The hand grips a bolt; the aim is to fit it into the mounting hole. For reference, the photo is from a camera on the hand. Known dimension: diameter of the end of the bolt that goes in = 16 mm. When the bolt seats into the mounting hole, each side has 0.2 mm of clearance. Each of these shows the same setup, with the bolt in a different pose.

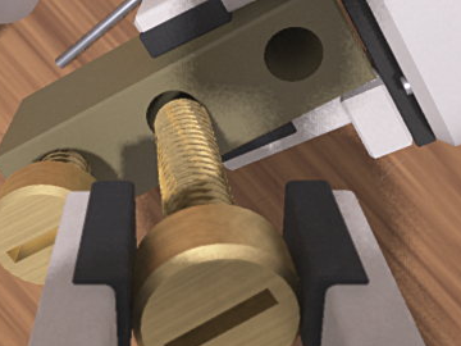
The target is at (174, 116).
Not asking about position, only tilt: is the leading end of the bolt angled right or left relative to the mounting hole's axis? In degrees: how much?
Left, 4°
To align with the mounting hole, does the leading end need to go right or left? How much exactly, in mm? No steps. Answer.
Left, 2.0 mm
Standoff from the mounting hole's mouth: 3.9 mm

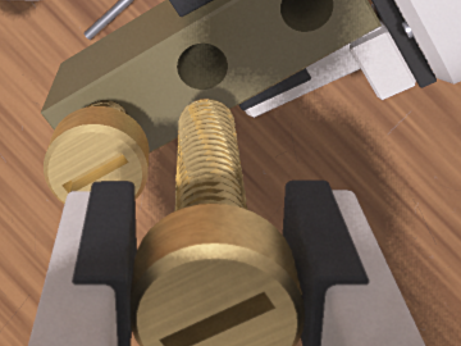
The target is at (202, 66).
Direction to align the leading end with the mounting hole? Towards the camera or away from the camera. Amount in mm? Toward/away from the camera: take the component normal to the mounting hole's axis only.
Towards, 4.2 mm
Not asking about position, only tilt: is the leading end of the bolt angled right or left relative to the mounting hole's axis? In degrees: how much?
Right, 2°
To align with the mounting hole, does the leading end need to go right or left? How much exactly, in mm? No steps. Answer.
Right, 0.7 mm
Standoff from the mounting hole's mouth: 28.6 mm

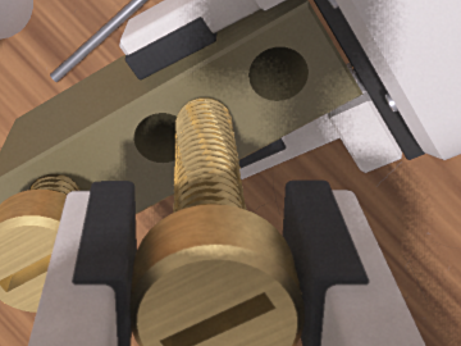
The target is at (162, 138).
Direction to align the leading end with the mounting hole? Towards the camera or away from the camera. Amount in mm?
Away, 6.0 mm
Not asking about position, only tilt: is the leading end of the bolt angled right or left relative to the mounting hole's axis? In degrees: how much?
Right, 1°
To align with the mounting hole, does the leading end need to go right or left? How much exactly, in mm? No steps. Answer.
Left, 11.9 mm
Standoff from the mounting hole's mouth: 2.0 mm

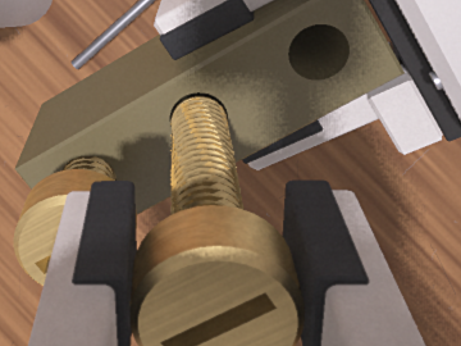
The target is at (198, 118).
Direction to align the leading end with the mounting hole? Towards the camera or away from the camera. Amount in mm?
0.0 mm
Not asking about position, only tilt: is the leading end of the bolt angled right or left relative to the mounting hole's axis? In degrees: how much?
0°
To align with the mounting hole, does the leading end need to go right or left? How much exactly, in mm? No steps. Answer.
0.0 mm
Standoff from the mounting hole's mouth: 1.0 mm

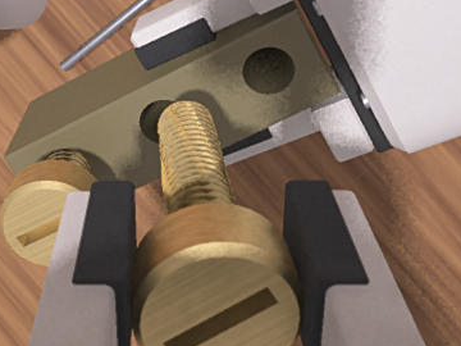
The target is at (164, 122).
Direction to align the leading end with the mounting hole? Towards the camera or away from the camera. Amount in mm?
Away, 13.5 mm
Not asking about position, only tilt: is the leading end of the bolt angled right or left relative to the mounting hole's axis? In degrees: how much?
Left, 4°
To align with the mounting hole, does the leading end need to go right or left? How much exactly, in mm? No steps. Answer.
Left, 6.4 mm
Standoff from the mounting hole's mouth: 25.1 mm
